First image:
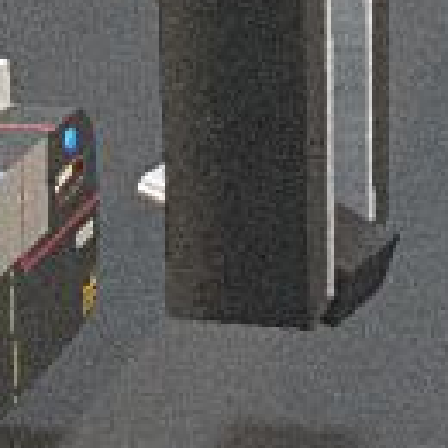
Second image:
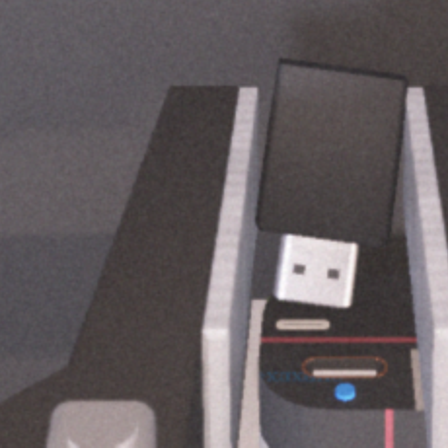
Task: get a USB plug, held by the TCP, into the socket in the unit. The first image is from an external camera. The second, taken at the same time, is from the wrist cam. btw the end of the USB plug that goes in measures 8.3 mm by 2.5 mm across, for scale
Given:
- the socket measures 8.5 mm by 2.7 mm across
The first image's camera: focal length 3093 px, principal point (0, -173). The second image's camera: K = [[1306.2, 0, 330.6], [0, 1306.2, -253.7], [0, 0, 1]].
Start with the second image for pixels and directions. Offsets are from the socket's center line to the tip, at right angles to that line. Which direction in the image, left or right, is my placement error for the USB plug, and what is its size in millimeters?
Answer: Left, 3.5 mm

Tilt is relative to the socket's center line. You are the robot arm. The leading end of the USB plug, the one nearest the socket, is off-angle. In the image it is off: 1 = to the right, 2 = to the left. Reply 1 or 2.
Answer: 2

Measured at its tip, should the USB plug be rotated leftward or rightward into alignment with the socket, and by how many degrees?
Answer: Rightward, 8°

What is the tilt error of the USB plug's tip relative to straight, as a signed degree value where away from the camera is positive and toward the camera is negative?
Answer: -19°

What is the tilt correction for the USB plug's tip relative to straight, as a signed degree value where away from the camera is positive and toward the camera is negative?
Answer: +19°
